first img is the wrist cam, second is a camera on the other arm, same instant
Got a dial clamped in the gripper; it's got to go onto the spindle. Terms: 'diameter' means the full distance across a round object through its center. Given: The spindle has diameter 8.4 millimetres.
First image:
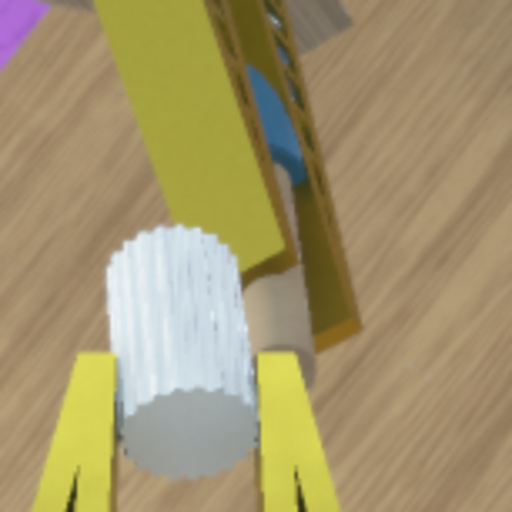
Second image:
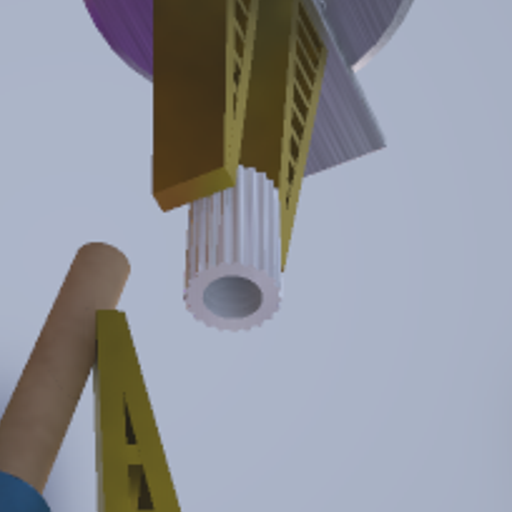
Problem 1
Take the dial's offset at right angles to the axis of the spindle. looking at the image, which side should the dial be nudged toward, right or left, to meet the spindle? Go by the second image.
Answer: left
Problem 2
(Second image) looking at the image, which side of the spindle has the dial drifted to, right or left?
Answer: right
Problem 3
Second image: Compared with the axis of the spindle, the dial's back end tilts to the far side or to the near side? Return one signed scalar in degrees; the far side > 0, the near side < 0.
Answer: 4
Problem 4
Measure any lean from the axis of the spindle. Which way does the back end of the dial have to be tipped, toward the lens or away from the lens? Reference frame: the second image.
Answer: Toward the lens
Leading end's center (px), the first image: [172, 273]
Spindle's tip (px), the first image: [281, 373]
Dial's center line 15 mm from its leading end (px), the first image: [183, 375]
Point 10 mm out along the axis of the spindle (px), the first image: [287, 428]
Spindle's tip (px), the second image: [102, 263]
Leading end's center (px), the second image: [232, 297]
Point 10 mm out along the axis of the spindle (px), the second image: [121, 220]
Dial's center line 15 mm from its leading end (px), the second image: [233, 231]
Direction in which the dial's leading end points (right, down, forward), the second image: [-0.11, 0.67, -0.74]
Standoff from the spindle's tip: 1.5 mm
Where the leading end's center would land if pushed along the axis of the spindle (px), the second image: [230, 304]
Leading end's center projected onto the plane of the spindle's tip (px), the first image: [172, 266]
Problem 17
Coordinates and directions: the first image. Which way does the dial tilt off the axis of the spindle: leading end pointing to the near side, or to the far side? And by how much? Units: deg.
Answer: 11 degrees to the near side
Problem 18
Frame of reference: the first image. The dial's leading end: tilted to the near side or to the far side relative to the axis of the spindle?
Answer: Near side
